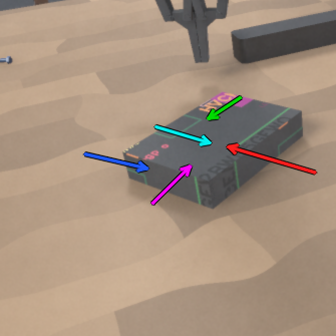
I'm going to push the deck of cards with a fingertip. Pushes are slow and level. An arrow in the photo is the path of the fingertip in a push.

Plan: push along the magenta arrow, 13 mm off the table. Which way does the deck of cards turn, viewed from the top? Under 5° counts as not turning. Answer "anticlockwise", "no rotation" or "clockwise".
no rotation
